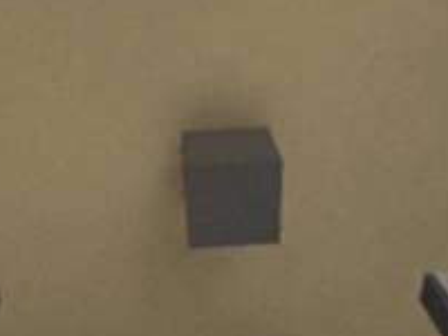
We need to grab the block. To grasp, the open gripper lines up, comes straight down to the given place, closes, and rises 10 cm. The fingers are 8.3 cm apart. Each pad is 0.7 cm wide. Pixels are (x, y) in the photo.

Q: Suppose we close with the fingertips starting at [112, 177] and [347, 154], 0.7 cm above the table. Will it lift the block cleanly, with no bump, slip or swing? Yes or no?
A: Yes
